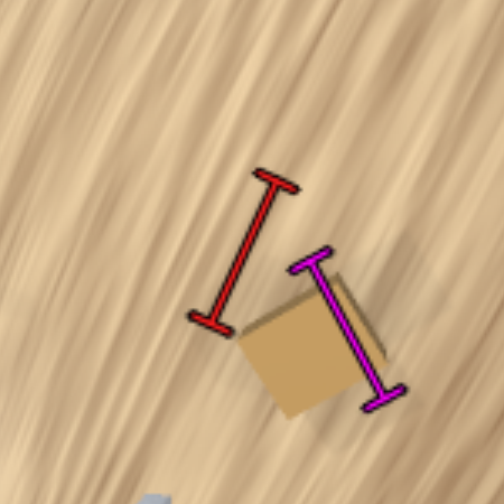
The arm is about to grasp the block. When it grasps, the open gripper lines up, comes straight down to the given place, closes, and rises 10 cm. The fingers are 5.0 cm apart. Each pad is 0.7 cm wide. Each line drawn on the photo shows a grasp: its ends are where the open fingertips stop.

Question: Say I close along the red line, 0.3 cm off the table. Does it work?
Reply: No
